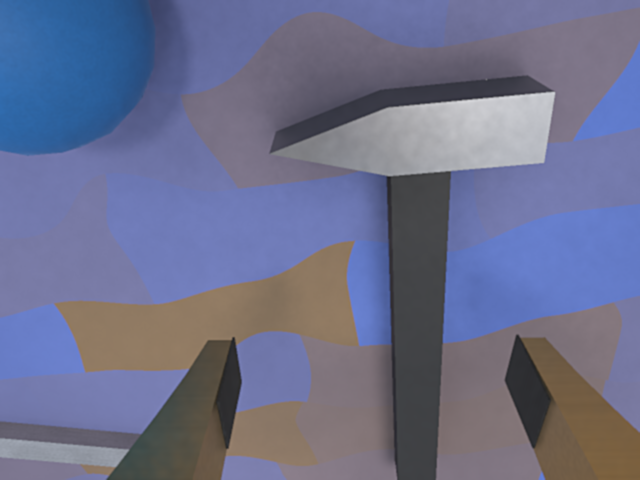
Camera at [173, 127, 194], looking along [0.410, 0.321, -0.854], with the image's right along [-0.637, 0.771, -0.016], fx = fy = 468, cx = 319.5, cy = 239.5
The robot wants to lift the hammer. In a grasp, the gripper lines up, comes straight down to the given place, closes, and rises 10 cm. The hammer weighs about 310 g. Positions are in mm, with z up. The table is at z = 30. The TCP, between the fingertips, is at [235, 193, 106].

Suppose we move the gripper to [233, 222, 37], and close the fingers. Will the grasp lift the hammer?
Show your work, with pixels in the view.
Open fingertips: [327, 264] and [501, 261]
Their height above the table: 7 mm
Way in: clear.
The fingers overlap it by 10 mm from their tips.
Width at the pads: 20 mm
Once gripped, the pads press on it head-on.
Weight: about 310 g
Center of mass: [425, 165], 44 mm horizontally from the middle of where it's gripped
The pads can hold that.
Answer: Yes.

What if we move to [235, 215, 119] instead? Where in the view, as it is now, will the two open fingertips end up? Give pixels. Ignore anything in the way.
[301, 437] and [583, 436]
